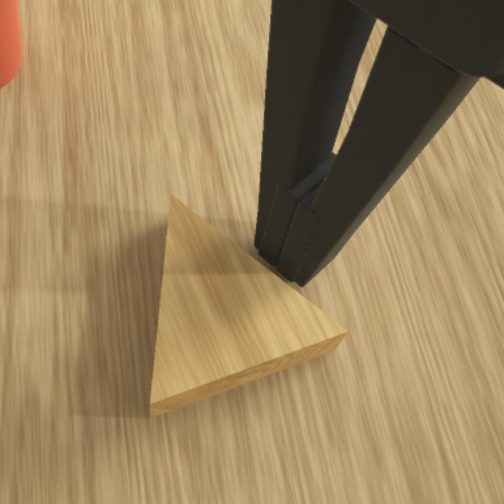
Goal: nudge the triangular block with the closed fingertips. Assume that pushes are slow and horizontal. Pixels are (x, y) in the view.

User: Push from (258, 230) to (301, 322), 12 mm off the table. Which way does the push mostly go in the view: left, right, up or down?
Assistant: down

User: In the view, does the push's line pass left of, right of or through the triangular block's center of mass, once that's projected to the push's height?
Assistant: Right of it

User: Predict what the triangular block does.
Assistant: It slides, and turns clockwise by about 15° (seen from above).
